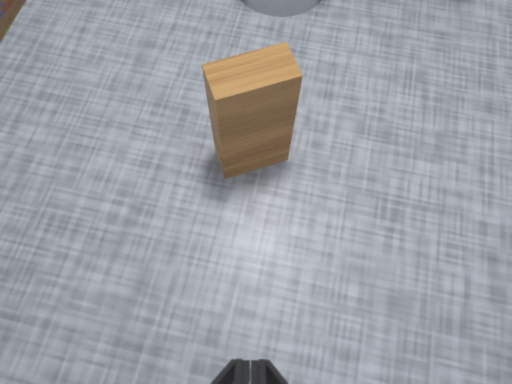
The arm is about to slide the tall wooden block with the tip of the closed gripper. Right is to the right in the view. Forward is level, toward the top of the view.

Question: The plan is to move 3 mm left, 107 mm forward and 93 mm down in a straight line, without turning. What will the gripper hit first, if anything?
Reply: Nothing
